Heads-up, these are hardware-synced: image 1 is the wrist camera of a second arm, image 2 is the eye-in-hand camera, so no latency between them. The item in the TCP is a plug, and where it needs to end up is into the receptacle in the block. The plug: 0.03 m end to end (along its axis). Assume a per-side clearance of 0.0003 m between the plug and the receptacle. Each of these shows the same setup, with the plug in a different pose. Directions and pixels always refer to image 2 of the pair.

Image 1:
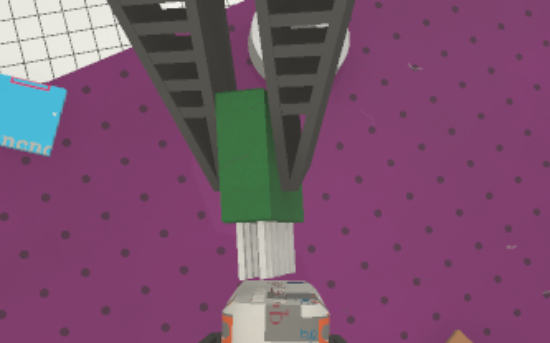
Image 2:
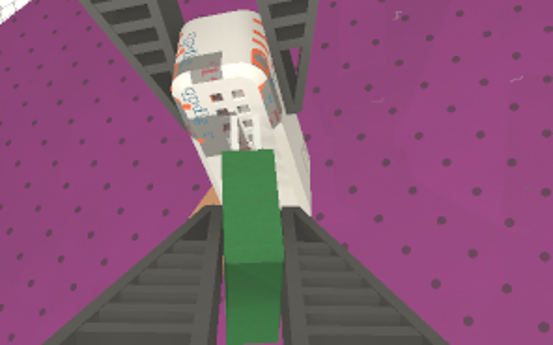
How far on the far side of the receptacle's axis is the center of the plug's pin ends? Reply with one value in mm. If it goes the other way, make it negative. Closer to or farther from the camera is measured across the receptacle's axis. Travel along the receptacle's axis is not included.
2
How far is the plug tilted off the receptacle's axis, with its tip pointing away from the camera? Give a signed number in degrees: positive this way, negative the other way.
0
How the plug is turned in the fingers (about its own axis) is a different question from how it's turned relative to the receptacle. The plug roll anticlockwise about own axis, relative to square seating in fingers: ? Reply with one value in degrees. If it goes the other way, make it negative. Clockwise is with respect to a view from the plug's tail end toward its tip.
0

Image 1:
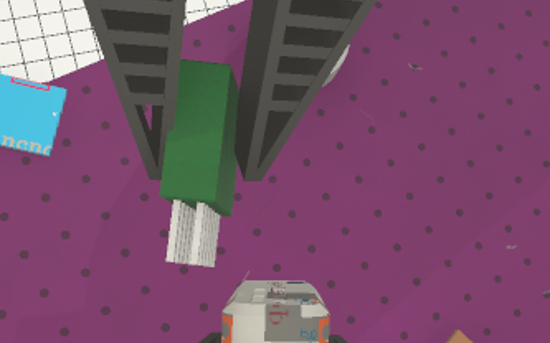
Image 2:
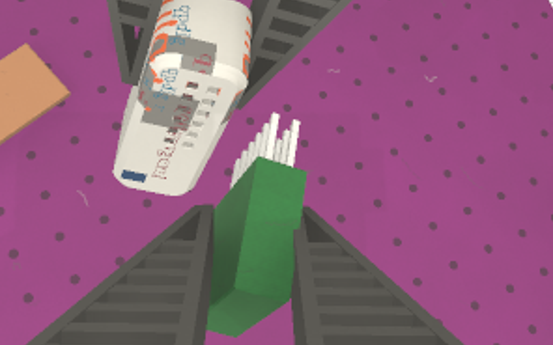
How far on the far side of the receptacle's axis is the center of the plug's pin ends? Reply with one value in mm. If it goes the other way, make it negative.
-2
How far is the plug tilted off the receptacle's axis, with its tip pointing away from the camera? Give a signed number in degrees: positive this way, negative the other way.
-4
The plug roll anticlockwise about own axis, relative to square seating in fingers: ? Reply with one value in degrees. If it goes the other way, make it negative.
-19

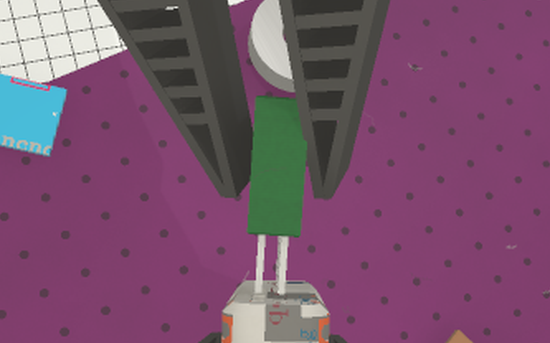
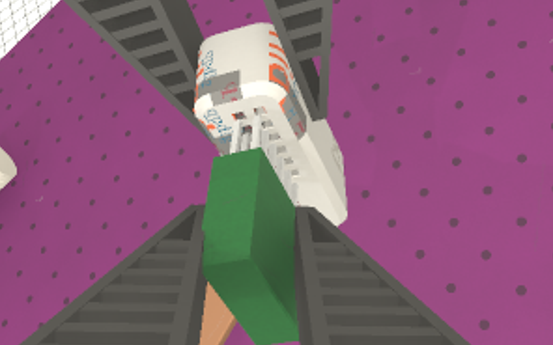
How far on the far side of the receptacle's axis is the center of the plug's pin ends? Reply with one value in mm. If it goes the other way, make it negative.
0
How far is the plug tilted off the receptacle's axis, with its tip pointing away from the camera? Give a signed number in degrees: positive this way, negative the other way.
4
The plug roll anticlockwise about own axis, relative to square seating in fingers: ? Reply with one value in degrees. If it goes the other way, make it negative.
23

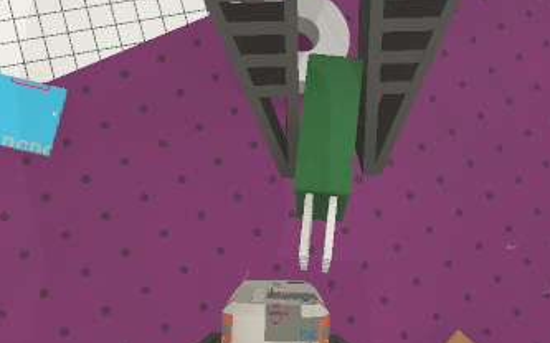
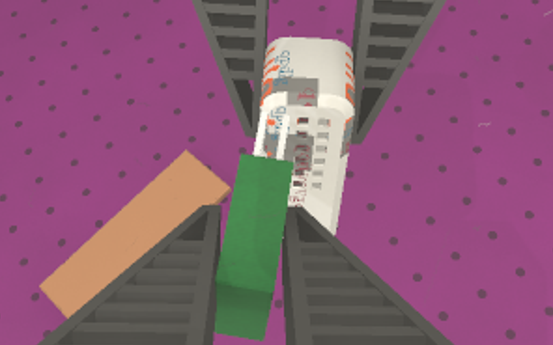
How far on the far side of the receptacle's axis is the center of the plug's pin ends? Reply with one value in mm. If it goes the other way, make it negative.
-9
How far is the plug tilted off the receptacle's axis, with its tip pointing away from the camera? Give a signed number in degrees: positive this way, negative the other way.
-10
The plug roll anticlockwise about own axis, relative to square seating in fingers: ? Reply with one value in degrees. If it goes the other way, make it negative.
-2

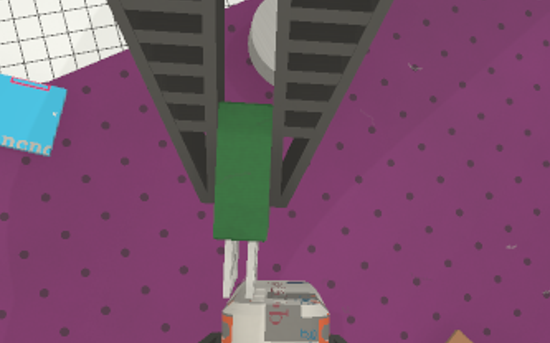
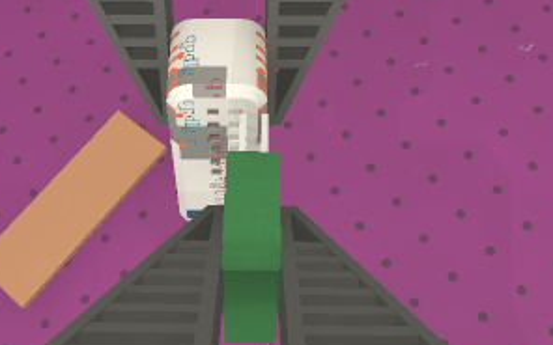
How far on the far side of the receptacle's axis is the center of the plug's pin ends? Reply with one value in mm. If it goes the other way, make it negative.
0
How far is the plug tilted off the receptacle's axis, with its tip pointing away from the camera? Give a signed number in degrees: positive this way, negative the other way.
5
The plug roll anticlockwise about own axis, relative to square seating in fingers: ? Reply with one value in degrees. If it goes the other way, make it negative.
0
